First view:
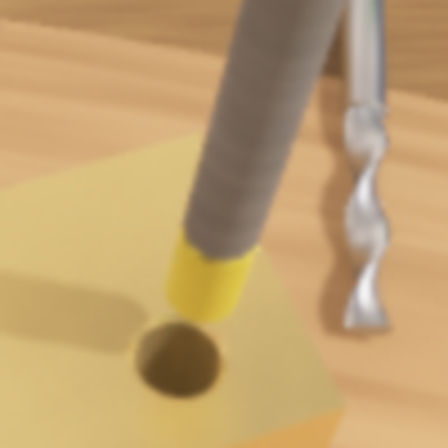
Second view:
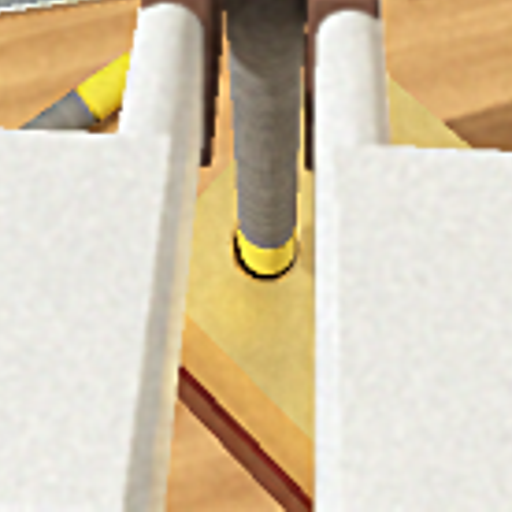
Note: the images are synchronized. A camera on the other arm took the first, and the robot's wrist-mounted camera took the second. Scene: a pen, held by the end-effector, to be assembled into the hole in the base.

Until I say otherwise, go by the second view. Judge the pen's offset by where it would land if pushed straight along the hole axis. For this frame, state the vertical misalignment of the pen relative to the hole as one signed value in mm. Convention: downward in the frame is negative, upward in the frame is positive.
-2.7 mm
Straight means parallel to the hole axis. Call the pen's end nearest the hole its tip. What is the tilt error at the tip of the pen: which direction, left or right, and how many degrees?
Right, 2.7°
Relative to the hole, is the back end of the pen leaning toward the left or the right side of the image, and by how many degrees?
Toward the left side, 2.7 degrees
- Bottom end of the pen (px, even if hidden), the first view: (200, 295)
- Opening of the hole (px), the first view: (178, 356)
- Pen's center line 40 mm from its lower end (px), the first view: (273, 62)
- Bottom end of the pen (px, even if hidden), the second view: (267, 246)
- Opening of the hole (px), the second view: (266, 244)
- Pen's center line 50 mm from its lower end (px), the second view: (266, 128)
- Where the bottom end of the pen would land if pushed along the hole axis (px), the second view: (265, 263)
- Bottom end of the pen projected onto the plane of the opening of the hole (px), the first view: (190, 338)
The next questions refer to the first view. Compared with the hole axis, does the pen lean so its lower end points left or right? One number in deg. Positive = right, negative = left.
-2.6
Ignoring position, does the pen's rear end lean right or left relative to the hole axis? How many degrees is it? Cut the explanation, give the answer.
Right, 2.6 deg
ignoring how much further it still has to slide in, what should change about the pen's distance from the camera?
make it closer
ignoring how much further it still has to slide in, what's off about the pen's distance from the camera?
it's too far
